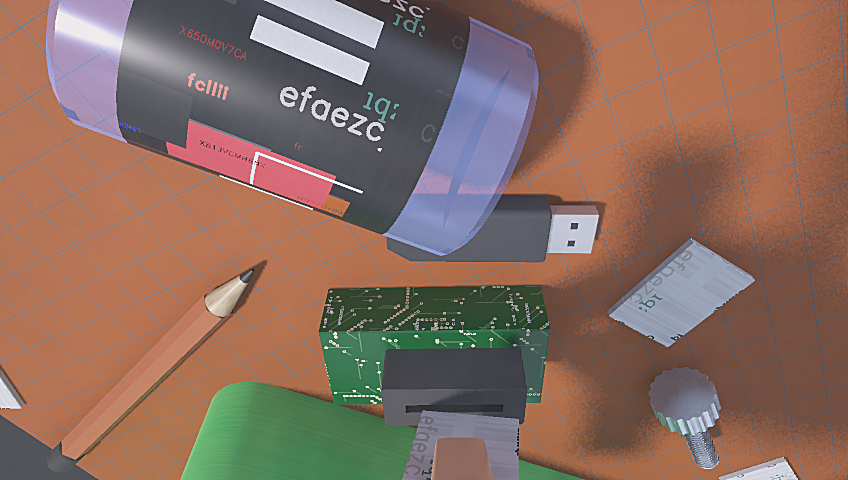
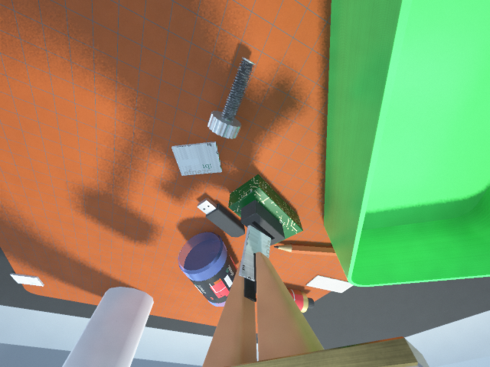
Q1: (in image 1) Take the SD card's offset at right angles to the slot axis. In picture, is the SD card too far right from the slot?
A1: Yes
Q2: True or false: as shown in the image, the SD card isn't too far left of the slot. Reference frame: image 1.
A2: True
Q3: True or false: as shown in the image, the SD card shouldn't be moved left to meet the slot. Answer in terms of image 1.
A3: False
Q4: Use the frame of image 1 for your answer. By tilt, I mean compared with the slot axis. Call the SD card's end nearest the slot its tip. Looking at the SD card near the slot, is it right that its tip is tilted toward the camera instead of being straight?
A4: No
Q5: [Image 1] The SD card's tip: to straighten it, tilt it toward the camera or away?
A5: Toward, by 20.3°.
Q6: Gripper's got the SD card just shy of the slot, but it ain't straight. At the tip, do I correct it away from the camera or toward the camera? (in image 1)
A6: Toward
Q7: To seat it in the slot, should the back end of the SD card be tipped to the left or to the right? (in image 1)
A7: right
